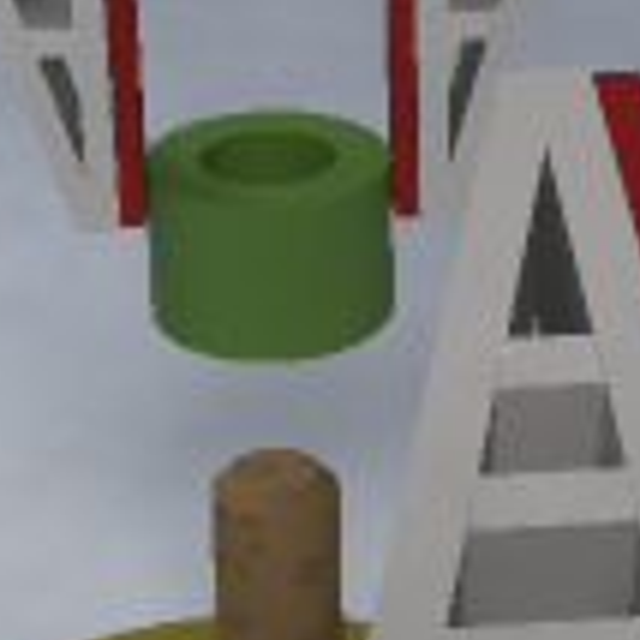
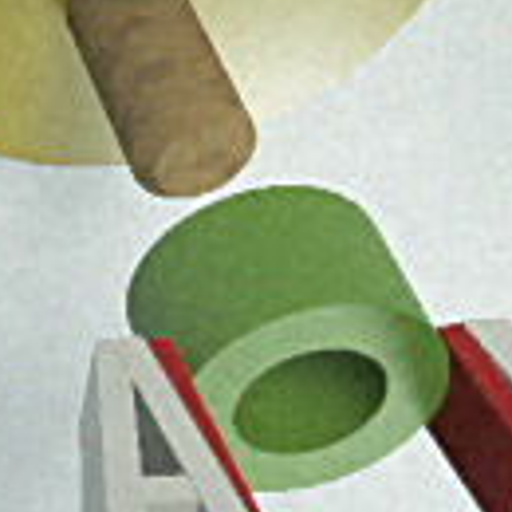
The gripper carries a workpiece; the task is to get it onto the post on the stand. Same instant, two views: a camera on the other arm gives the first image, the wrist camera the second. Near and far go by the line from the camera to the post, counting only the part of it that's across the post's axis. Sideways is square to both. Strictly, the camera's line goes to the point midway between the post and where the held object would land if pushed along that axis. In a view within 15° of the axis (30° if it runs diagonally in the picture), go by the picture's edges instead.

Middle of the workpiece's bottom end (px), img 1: (272,310)
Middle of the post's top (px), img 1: (274,468)
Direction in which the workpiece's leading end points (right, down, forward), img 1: [0.04, 0.94, 0.34]
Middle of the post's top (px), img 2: (199,164)
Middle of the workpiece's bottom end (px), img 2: (251,279)
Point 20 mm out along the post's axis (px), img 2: (273,320)
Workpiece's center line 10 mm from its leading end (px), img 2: (292,365)
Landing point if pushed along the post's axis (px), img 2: (196,164)
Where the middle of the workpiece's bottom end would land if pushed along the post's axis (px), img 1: (277,468)
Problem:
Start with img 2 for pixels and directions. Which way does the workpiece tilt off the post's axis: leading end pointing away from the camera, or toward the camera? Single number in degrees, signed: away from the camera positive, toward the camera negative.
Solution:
0
